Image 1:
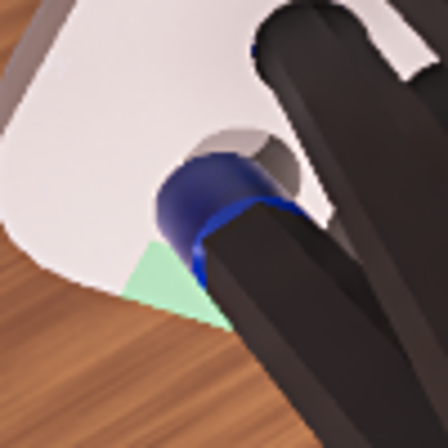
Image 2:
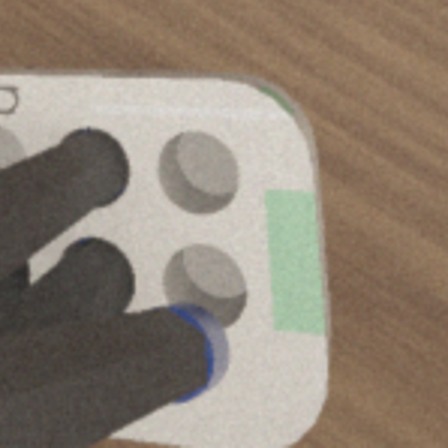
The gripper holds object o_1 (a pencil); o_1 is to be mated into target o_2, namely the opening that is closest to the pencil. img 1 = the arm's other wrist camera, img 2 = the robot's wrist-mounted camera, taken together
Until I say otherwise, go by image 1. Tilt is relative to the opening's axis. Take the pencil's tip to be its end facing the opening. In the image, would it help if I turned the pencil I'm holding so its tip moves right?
Yes

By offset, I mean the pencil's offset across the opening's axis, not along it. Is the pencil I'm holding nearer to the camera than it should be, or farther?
It's nearer than it should be.

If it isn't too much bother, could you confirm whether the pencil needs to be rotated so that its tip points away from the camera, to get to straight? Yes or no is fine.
Yes

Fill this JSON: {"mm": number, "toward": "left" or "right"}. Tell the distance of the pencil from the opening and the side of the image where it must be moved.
{"mm": 2.8, "toward": "right"}

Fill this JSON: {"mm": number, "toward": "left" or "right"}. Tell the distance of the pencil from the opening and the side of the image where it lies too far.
{"mm": 2.8, "toward": "left"}

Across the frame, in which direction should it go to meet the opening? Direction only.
right
